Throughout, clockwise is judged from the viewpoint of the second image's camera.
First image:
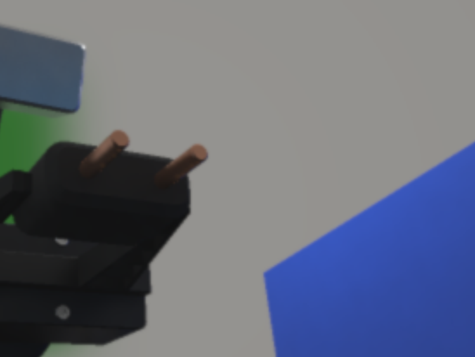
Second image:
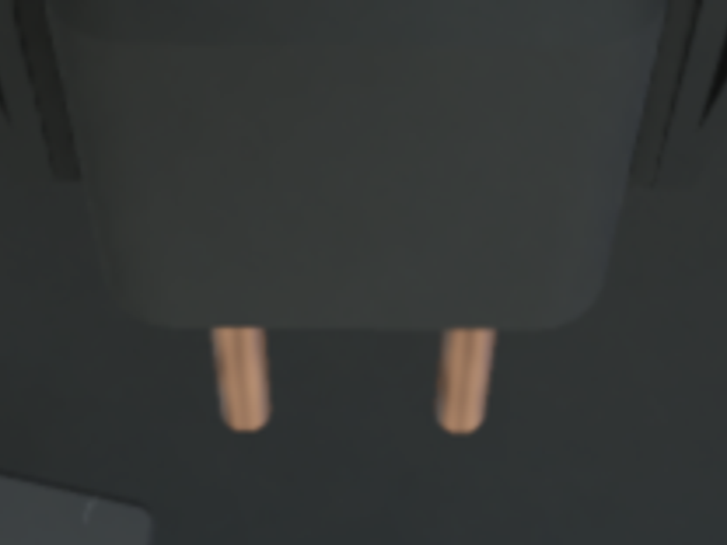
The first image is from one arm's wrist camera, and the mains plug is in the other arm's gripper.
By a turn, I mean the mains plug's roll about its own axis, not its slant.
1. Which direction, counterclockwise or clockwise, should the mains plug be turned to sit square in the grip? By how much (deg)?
0°
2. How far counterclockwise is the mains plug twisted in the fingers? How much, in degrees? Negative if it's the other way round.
0
